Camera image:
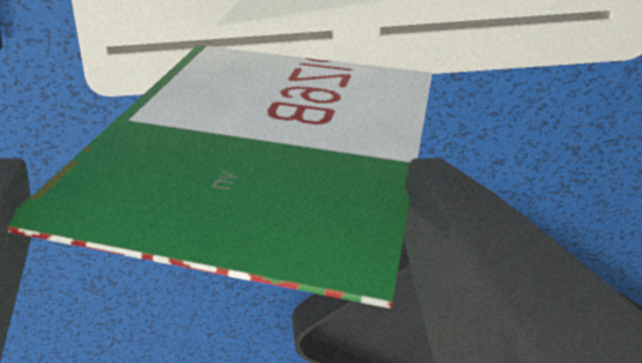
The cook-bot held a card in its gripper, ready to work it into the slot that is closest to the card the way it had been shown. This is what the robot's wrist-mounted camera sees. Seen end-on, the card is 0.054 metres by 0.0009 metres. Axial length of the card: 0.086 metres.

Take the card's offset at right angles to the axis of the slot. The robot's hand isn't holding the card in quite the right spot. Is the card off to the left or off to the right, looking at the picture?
It's off to the right.

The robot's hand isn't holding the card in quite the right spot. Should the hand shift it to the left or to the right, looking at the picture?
It should shift it to the left.

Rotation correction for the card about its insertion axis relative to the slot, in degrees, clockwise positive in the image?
-4

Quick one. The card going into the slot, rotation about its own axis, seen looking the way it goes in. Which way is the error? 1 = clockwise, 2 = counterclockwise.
1

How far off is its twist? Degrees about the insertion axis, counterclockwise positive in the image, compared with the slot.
-4

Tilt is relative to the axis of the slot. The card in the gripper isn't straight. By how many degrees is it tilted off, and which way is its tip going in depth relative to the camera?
9°, tip away from the camera

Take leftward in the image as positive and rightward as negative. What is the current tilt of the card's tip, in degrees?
-17°

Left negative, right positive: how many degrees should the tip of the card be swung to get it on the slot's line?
-17°
